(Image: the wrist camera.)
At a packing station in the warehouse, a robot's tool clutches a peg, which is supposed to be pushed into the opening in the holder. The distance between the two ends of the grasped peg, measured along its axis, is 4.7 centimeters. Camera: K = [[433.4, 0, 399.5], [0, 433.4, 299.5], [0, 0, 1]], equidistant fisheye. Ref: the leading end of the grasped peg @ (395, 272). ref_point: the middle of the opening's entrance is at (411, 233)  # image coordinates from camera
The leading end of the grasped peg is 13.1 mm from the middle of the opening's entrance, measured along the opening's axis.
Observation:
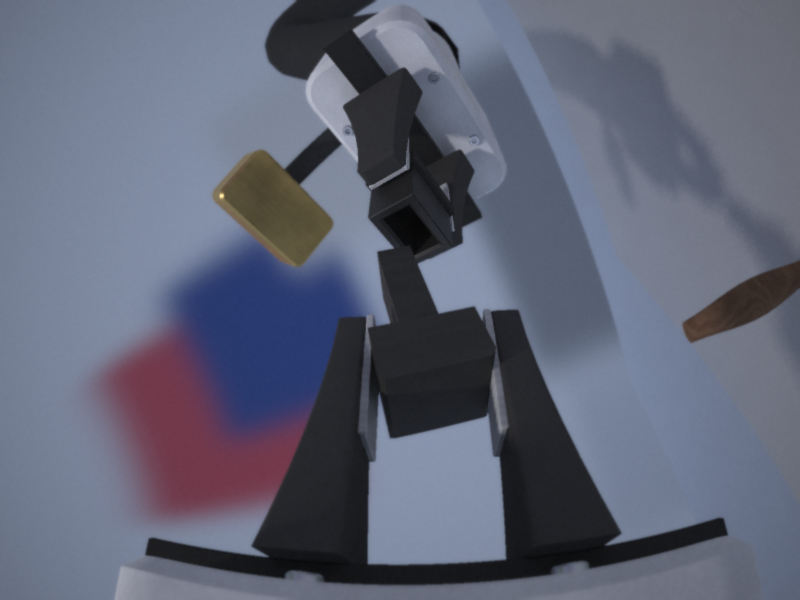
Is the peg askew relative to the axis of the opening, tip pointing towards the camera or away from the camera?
Away
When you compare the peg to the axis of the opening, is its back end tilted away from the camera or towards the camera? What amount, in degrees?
Towards, 7 degrees
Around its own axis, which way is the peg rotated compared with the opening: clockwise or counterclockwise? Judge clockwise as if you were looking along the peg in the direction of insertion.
Clockwise
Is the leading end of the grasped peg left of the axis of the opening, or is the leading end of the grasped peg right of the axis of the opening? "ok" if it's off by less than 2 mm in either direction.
Left
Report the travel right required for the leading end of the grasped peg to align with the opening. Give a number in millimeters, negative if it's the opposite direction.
5
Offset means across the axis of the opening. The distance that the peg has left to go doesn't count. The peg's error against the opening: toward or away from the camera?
Away
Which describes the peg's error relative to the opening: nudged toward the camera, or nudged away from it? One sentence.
It's nudged away from the camera.
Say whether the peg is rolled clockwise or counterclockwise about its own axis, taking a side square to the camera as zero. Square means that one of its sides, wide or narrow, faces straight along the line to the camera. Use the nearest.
Clockwise
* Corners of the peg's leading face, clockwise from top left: (376, 250), (409, 244), (412, 291), (382, 297)
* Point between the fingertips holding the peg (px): (429, 330)
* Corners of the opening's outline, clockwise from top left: (382, 221), (409, 206), (439, 245), (413, 257)
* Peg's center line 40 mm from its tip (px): (432, 377)
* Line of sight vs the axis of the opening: 37 degrees
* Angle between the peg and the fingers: 14 degrees
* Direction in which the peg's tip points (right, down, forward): [-0.21, -0.62, 0.76]
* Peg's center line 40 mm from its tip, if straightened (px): (392, 392)
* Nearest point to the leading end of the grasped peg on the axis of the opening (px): (412, 261)
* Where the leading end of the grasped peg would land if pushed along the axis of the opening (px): (396, 243)
